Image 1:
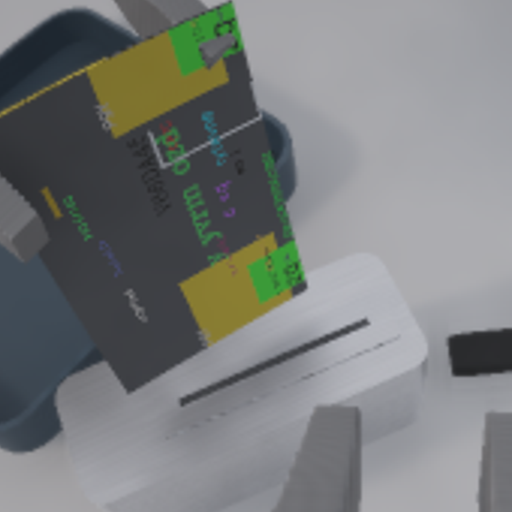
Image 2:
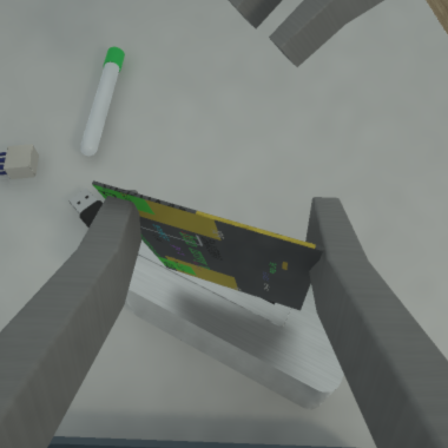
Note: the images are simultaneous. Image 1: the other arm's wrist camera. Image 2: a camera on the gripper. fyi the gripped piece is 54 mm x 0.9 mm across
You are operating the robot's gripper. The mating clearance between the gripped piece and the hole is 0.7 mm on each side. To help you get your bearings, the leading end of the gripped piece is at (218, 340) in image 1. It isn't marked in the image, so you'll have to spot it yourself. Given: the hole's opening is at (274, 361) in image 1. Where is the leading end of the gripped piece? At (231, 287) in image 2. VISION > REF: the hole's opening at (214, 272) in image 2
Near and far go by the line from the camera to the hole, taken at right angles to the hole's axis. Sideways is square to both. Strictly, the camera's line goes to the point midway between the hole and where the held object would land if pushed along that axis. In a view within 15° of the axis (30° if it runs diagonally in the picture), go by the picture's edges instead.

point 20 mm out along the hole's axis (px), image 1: (262, 326)
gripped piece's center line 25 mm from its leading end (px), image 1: (190, 277)
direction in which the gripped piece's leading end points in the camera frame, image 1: [0.07, 0.56, 0.83]
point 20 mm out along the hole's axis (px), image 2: (212, 252)
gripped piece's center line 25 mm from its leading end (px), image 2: (226, 273)
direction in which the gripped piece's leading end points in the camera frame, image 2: [0.09, 0.42, 0.90]
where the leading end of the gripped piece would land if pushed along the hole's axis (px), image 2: (231, 297)
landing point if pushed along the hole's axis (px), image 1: (227, 359)
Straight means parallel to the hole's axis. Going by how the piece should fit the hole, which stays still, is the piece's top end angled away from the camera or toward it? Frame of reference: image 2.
The top end is angled 9 degrees toward the camera.
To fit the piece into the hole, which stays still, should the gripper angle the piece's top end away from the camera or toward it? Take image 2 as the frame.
Angle the top end 9 degrees away from the camera.
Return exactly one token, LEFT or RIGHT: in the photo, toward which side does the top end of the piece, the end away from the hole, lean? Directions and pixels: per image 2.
LEFT
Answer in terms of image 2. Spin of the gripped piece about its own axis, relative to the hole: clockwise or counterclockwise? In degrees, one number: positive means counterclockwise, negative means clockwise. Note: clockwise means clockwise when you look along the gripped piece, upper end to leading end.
9
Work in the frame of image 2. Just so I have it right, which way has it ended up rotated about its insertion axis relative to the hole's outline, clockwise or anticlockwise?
Anticlockwise
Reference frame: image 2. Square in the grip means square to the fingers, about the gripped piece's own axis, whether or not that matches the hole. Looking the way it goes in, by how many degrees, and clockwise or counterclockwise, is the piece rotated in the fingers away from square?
It's rotated 16° clockwise away from square.
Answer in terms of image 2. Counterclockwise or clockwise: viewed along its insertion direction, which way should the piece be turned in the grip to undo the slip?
It should be turned counterclockwise in the grip.
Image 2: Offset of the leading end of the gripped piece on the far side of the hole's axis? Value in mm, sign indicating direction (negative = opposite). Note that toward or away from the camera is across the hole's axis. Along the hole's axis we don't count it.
-11.2
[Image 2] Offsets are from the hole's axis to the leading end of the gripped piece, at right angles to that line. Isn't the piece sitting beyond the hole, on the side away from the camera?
No
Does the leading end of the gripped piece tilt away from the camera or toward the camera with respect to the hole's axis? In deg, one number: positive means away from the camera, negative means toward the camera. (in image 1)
-11
